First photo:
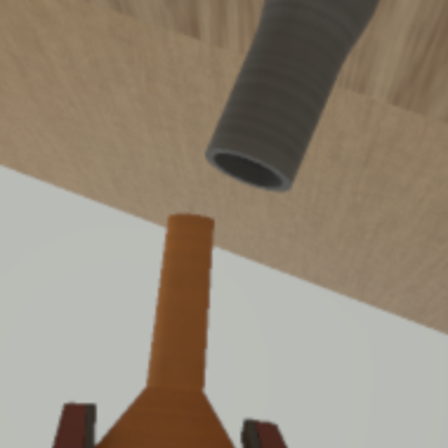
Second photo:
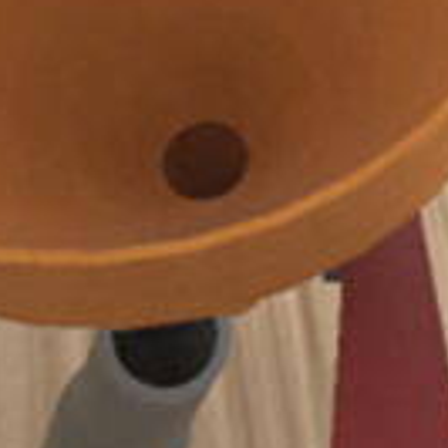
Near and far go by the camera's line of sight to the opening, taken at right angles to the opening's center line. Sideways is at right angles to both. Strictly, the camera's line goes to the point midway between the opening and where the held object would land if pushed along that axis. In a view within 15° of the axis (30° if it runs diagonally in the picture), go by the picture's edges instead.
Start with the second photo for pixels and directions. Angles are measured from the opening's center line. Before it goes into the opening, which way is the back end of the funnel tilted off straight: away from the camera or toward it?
The back end is tilted 7° toward the camera.
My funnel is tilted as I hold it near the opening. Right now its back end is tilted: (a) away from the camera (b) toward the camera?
b
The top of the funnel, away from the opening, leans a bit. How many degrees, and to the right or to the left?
16° to the left
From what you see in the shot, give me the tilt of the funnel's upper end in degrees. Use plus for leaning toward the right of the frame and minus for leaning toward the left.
-16°
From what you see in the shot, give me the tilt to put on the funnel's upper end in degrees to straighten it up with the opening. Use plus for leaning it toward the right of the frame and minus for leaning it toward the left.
16°
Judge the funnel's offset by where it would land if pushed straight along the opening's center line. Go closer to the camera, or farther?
Closer.
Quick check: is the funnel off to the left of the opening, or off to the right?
It's off to the right.
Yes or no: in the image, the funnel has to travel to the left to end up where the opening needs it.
Yes
